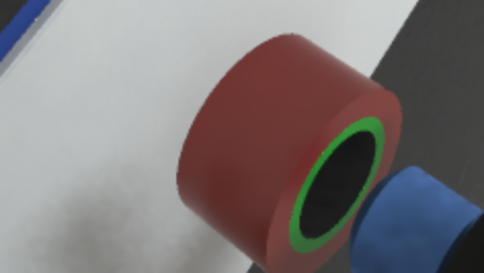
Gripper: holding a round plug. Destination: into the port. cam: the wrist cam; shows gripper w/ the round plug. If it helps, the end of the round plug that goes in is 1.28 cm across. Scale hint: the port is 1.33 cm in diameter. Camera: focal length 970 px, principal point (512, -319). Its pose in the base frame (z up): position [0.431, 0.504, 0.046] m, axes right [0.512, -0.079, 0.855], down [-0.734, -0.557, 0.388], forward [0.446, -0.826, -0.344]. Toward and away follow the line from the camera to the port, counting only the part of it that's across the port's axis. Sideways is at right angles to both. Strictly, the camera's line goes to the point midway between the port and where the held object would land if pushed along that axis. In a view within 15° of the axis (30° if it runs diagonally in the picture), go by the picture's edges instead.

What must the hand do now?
It's lined up and straight, so guide it straight in.
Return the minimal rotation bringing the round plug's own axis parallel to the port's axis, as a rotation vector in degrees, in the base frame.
[0, 0, 0]
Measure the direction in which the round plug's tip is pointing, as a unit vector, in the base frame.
[0.00, -0.18, -0.98]
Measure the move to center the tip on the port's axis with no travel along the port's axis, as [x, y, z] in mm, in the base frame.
[0.1, -0.1, 0.0]
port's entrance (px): (339, 183)
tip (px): (375, 211)
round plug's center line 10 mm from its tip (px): (443, 260)
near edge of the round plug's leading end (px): (362, 202)
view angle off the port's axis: 64.7°
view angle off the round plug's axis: 66.9°
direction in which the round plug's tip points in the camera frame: [-0.83, -0.28, 0.49]
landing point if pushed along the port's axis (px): (338, 184)
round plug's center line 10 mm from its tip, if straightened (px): (443, 260)
